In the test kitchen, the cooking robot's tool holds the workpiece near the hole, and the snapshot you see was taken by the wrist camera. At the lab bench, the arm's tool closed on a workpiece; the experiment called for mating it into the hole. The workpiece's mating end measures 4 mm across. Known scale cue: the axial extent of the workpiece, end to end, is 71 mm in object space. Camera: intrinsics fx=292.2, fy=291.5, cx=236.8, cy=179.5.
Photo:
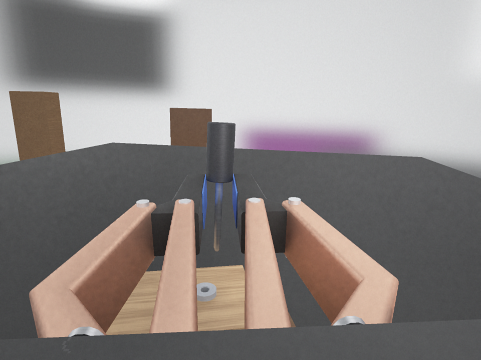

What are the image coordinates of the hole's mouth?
(204, 289)
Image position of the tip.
(216, 250)
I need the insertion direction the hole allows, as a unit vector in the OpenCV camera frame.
[-0.02, 0.97, 0.24]
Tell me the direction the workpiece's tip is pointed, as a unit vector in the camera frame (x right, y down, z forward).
[-0.05, 0.98, 0.21]
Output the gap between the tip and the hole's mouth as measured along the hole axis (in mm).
24 mm
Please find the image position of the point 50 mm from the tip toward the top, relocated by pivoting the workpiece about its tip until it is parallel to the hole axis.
(217, 162)
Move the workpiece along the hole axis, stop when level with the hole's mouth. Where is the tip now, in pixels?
(216, 288)
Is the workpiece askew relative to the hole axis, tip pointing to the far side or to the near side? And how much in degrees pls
near side, 2°
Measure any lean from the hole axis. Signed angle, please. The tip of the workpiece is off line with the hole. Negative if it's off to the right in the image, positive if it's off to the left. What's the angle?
2°
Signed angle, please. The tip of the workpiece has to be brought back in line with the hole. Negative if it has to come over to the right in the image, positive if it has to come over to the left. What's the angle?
-2°
